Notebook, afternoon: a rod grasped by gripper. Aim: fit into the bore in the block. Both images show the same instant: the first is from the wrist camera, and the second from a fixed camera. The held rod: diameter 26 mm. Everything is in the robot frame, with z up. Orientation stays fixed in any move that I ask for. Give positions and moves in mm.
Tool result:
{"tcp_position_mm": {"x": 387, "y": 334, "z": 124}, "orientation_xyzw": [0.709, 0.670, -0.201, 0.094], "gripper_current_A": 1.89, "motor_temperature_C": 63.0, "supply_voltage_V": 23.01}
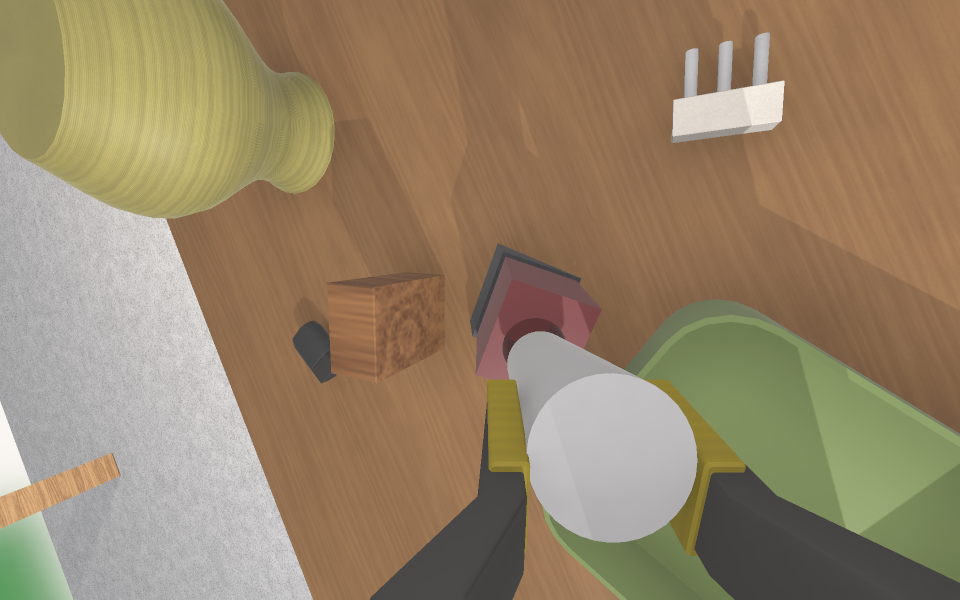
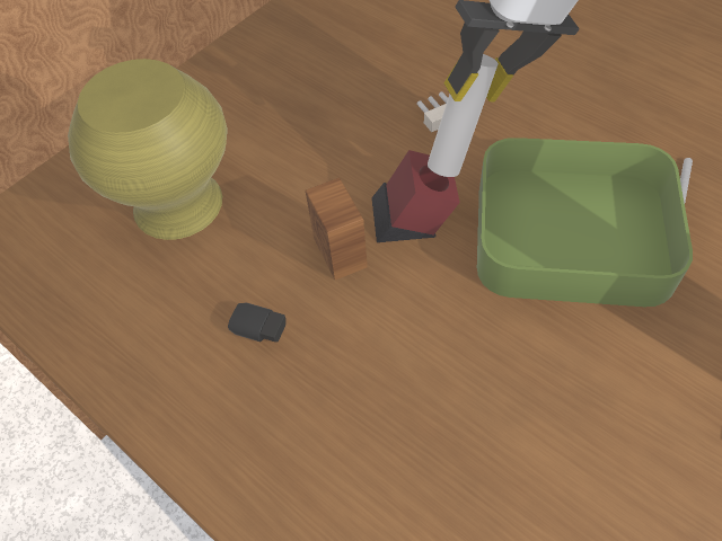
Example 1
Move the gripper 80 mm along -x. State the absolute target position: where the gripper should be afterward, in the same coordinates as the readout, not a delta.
{"x": 307, "y": 334, "z": 124}
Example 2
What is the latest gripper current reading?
1.89 A
